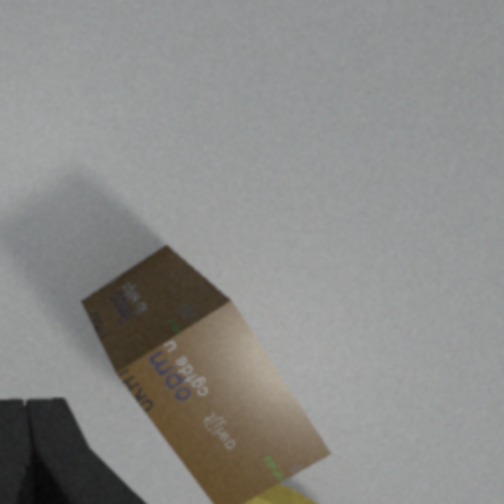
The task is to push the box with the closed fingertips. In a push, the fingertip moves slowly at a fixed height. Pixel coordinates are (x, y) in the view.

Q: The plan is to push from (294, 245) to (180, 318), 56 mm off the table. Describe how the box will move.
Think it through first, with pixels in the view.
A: In the view, it goes mostly left.
The center of mass is at (192, 368). Projected to the push's height, it's at (205, 386).
The push's line passes above the center of mass.
Pushing left, above the center of mass, turns it counterclockwise.
Answer: It slides, and turns counterclockwise by about 30° (seen from above).
